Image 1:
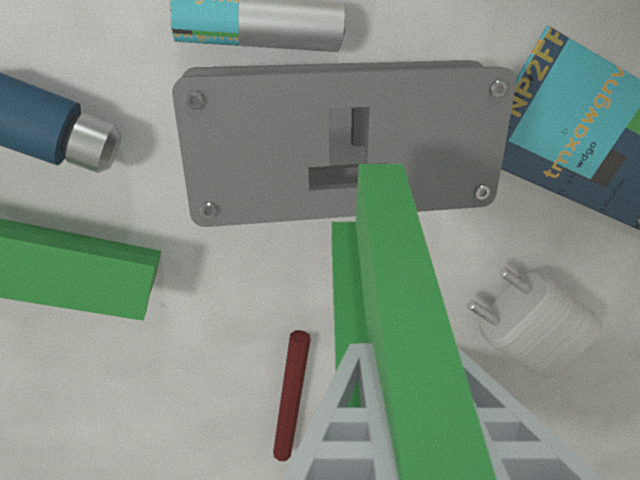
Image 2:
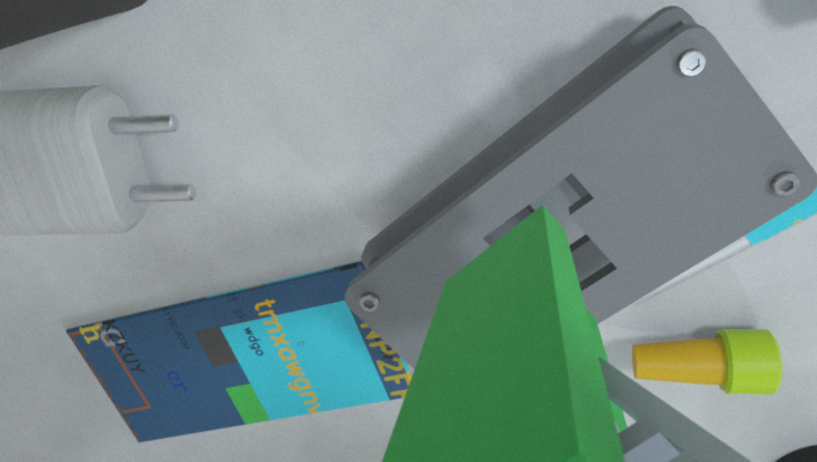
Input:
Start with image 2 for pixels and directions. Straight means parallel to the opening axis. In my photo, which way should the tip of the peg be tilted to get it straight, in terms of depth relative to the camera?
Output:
Toward the camera

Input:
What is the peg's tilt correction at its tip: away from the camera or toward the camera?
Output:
The tip needs 14° toward the camera.

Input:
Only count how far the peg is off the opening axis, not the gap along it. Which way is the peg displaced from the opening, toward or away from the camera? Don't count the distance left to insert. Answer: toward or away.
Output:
toward

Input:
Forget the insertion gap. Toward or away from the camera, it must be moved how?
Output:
Away from the camera

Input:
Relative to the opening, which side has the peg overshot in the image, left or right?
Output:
Left

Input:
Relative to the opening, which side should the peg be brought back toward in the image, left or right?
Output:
Right
